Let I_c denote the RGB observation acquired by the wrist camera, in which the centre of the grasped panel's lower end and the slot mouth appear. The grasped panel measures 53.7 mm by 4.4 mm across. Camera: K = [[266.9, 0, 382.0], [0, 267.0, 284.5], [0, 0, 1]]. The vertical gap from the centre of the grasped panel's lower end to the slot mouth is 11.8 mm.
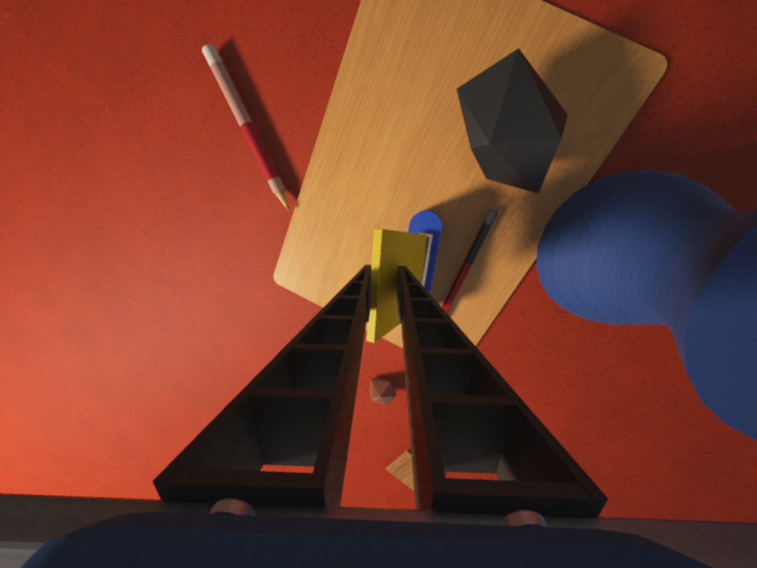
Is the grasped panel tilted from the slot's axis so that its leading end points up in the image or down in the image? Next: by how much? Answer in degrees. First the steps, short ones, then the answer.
Leading end at [419, 272]
50 mm back along its center line: [392, 281]
If it were straight, that would be at [415, 295]
The difference has a component of 12.0 px up in the image
At about 1.77 px/mm, that's 12.0 / 1.77 = 6.8 mm
Its rear end leans asin(6.8 / 50) = 8° that way, so its leading end points down in the image
So: down, 8 degrees
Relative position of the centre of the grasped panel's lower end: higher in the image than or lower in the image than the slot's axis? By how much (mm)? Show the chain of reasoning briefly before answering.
Leading end at [419, 272], slot at [420, 272]
Gap along the axis ≈ 11.8 mm
Pushed straight in, it lands at [420, 269]
Its miss has a component of 3.7 px up in the image
Scale that way ≈ 1.29 px/mm
Offset = 3.7 / 1.29 = 2.9 mm
So: higher, 2.9 mm
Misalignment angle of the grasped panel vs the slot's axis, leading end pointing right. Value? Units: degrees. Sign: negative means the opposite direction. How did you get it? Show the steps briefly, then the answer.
Leading end at [419, 272]
50 mm back along its center line: [392, 281]
If it were straight, that would be at [415, 295]
The difference has a component of 22.9 px left
At about 1.85 px/mm, that's 22.9 / 1.85 = 12.4 mm
Its rear end leans asin(12.4 / 50) = 14° that way, so its leading end points right
So: +14
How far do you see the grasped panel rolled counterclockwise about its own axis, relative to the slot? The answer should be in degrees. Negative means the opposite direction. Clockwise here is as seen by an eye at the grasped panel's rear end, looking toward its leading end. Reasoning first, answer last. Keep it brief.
Across its leading end, its midline runs from [416, 309] to [423, 234]
Matched to the slot, that would run from [413, 308] to [426, 234]
So it's rolled about 4° counterclockwise
So: +4
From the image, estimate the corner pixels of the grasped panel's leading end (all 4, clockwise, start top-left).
[420, 234], [426, 234], [419, 309], [413, 308]
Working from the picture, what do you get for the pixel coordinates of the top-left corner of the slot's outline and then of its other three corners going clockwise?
[422, 236], [429, 236], [418, 306], [411, 305]
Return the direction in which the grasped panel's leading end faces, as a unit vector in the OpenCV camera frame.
[0.42, -0.13, 0.90]
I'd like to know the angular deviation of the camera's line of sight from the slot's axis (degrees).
14 degrees
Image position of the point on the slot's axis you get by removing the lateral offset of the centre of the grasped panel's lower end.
[419, 276]
